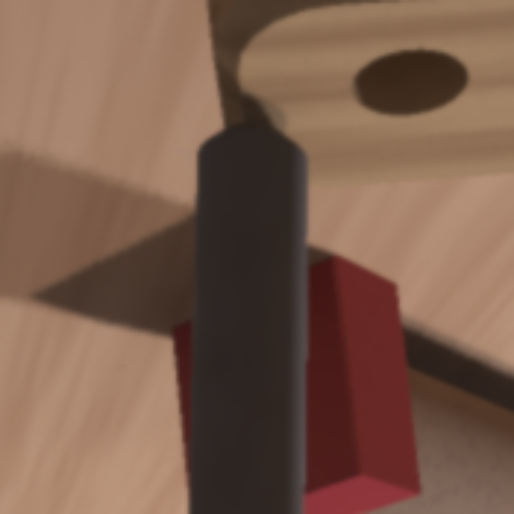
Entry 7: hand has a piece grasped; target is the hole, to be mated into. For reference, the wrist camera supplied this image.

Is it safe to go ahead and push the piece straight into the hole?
No. Swing the piece's tail end 6° right and 3° away from the camera, pivoting on its leading end. Shift the piece 11.3 mm right and 4.8 mm towards the camera. Then slide it straight in.
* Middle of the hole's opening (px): [410, 83]
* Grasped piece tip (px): [253, 143]
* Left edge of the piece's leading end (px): [216, 143]
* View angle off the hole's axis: 60°
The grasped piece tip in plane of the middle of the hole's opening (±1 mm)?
Yes
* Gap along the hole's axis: 0.5 mm
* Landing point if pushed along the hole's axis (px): [252, 137]
